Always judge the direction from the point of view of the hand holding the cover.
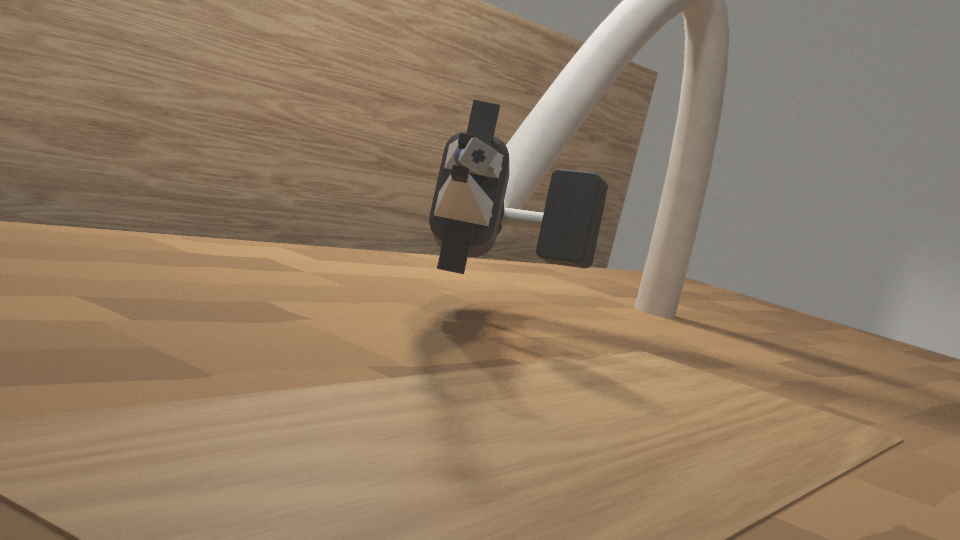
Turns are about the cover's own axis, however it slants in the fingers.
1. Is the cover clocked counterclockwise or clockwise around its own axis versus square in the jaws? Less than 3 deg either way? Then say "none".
Counterclockwise
